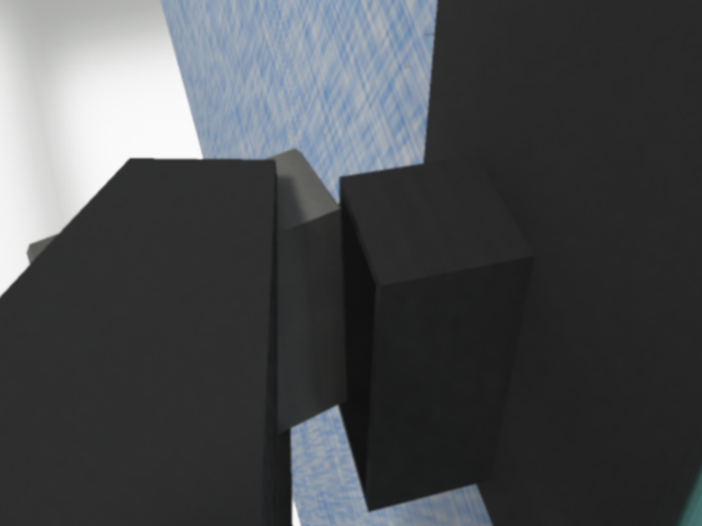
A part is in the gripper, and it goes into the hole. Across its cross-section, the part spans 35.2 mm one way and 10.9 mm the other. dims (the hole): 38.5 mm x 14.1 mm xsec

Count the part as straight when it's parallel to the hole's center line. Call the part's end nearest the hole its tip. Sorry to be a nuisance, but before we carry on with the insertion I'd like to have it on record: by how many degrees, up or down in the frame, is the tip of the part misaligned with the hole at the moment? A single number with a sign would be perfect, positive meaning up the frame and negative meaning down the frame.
+12°
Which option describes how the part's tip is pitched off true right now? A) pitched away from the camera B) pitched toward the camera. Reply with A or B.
A
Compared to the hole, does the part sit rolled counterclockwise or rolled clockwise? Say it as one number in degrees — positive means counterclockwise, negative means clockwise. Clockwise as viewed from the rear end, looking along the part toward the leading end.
-2
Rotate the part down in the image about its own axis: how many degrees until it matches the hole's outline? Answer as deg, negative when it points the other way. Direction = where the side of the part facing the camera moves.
-2
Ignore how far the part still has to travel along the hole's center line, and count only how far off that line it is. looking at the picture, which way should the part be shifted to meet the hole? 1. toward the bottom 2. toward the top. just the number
1
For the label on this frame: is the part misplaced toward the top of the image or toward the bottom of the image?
Top
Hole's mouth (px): (354, 351)
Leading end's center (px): (326, 280)
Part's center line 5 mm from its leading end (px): (289, 297)
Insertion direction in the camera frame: [0.96, -0.12, 0.25]
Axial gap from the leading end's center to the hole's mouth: 2 mm
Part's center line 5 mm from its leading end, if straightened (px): (286, 288)
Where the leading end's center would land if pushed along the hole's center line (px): (344, 277)
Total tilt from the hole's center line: 13°
